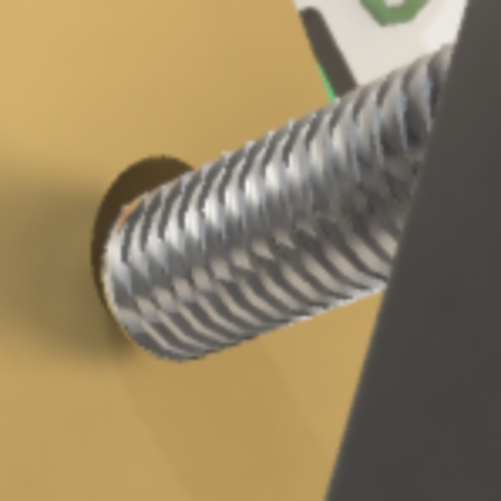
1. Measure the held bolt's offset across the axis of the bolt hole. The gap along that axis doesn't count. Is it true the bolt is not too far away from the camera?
Yes
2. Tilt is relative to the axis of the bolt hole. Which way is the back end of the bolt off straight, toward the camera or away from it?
Toward the camera, by 5°.
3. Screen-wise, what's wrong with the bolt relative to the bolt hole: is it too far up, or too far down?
It's too far down on the screen.
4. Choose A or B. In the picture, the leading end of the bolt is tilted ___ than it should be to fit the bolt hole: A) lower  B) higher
A
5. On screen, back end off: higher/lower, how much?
Higher, 13°
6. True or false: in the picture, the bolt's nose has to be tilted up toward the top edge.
True
